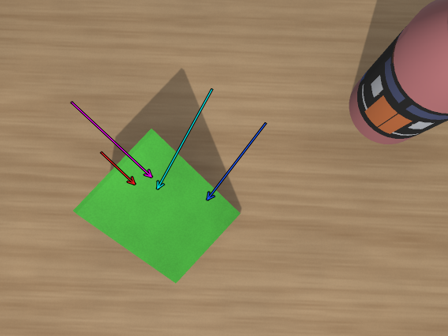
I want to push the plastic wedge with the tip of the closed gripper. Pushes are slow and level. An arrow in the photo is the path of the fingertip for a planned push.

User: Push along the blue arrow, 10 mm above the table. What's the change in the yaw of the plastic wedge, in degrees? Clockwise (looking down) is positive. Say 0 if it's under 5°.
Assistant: 18
